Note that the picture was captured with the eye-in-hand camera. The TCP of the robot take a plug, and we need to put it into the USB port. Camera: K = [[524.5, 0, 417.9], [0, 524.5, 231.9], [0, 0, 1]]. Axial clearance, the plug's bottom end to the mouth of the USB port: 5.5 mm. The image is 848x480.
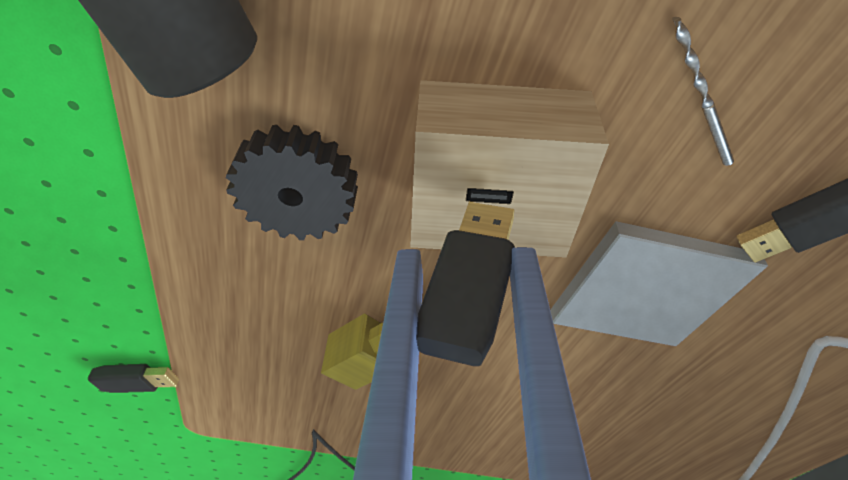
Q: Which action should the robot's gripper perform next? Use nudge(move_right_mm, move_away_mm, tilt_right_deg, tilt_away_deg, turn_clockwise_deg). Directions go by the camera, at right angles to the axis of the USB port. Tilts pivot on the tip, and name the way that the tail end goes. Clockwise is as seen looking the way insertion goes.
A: nudge(-0.2, 0.0, 15, -2, 7)
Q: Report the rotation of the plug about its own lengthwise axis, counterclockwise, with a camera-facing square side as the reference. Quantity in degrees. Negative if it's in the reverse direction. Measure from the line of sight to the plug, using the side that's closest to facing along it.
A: 10
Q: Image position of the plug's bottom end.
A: [491, 210]
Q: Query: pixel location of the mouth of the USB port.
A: [489, 196]
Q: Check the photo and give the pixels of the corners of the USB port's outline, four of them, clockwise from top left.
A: [467, 187], [514, 190], [511, 204], [465, 201]
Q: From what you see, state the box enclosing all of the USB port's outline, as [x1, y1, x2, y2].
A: [465, 187, 514, 204]
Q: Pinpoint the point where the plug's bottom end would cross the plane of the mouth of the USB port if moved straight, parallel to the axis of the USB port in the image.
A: [490, 196]
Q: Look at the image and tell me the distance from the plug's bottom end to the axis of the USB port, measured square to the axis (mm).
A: 0 mm
